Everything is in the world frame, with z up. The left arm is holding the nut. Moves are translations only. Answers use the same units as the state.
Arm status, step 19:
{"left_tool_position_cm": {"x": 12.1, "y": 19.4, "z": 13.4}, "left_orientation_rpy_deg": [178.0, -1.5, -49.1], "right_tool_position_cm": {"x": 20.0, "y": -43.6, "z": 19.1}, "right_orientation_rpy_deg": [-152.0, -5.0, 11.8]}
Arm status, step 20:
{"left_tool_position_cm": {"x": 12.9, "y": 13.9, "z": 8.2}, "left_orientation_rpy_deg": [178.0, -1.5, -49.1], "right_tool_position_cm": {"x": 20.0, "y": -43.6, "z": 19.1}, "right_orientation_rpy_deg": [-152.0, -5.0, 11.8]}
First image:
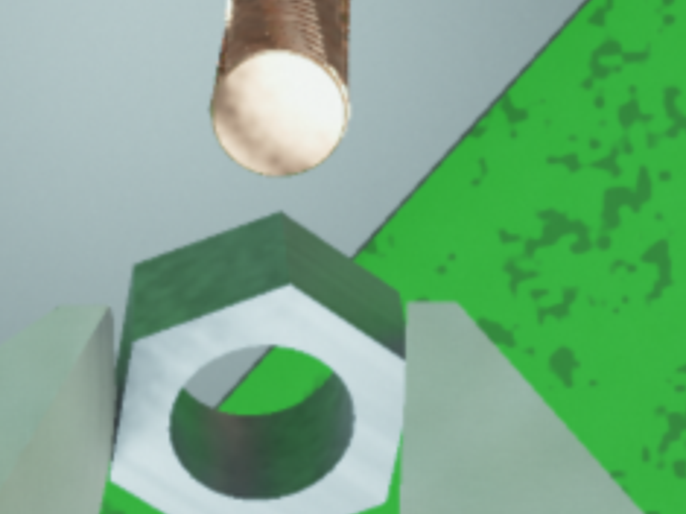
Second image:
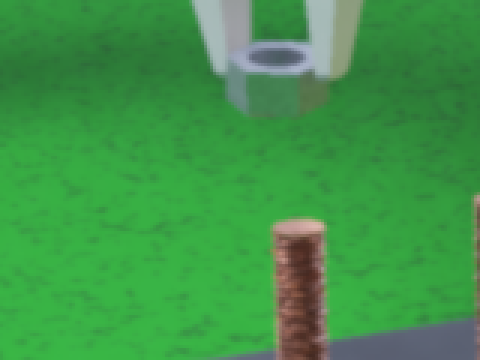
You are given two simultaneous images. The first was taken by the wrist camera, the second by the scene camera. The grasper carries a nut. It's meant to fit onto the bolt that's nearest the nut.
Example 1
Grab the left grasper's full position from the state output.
{"x": 12.9, "y": 13.9, "z": 8.2}

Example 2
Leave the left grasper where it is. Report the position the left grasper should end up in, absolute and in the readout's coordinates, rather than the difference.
{"x": 12.9, "y": 13.9, "z": 8.2}

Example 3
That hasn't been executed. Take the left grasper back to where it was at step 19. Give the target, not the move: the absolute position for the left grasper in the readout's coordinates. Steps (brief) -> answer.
Now at {"x": 12.9, "y": 13.9, "z": 8.2}
Move by {"x": -0.8, "y": 5.5, "z": 5.2}
x: 12.9 - 0.8 = 12.1
y: 13.9 + 5.5 = 19.4
z: 8.2 + 5.2 = 13.4
Answer: {"x": 12.1, "y": 19.4, "z": 13.4}
